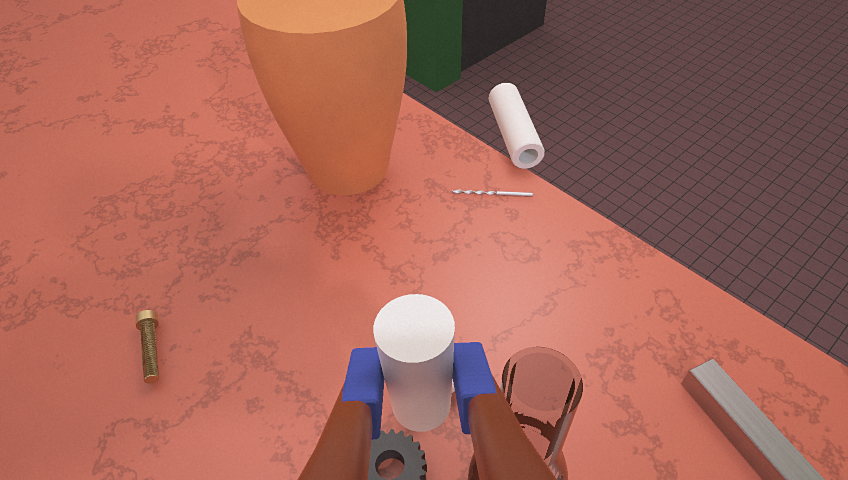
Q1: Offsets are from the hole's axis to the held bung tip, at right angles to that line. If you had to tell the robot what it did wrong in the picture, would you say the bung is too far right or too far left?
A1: I'd say it's too far left.
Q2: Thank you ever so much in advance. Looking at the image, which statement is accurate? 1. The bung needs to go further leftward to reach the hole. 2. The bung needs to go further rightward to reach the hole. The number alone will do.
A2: 2
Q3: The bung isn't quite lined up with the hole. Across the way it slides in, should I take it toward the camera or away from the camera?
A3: away
